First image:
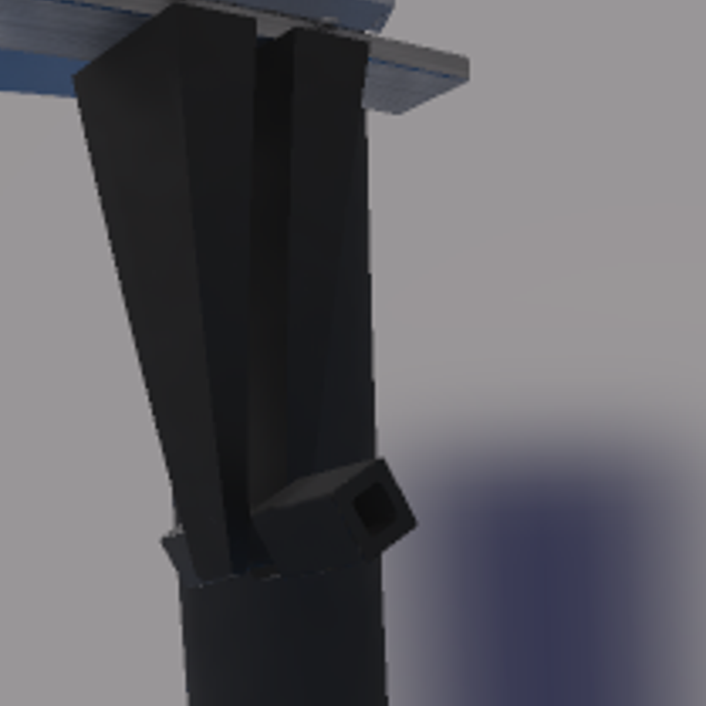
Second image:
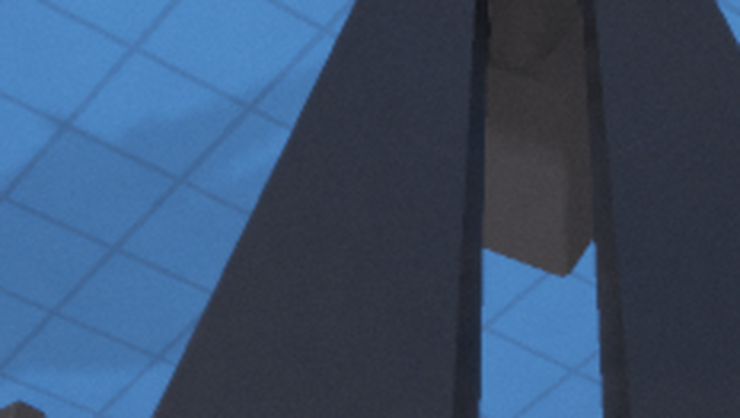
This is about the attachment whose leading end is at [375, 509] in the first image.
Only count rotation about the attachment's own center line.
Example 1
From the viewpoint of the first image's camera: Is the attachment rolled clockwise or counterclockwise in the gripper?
Counterclockwise
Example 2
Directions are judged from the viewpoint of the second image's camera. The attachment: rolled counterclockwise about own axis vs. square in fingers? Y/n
No
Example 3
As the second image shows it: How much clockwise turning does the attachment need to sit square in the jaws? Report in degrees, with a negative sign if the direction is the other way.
-29
